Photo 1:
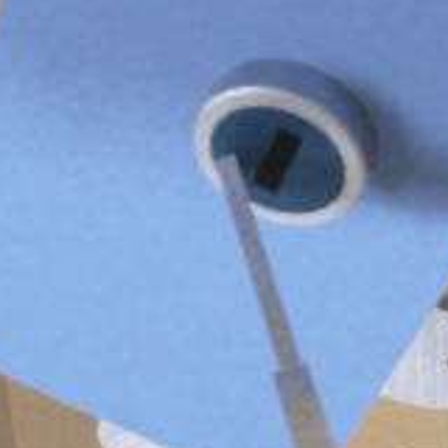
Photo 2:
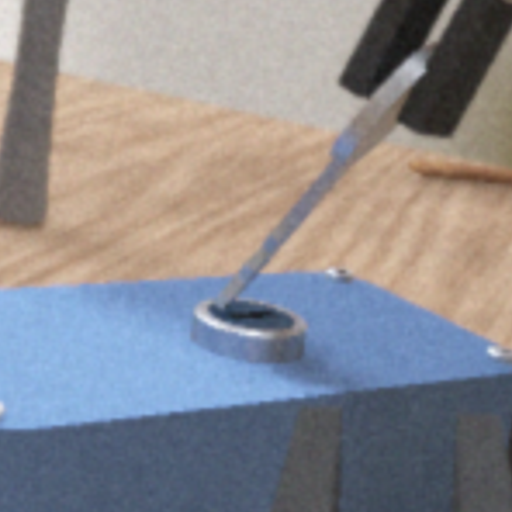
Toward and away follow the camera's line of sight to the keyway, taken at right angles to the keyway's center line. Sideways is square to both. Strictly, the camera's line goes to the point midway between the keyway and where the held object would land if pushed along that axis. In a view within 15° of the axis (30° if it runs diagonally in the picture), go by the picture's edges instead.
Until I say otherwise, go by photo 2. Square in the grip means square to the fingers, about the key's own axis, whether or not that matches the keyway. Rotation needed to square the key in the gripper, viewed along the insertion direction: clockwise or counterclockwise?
Clockwise
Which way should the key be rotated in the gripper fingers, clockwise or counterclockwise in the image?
Clockwise
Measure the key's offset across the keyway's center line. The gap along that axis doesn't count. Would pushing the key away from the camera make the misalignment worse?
Yes
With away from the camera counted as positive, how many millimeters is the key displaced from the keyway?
1.0 mm
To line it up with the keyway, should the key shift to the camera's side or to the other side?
the camera's side
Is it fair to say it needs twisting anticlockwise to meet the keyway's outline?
No
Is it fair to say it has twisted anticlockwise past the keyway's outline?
Yes
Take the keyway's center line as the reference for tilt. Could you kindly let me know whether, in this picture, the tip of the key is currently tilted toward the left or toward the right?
The tip is tilted toward the left.
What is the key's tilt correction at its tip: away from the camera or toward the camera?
The tip needs 14° toward the camera.
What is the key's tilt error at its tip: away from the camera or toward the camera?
The tip is off by 14° away from the camera.
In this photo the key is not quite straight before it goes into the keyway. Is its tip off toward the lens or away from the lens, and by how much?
Away from the lens, 14°
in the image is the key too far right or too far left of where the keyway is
too far left
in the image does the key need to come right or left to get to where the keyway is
right
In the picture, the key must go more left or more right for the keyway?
More right
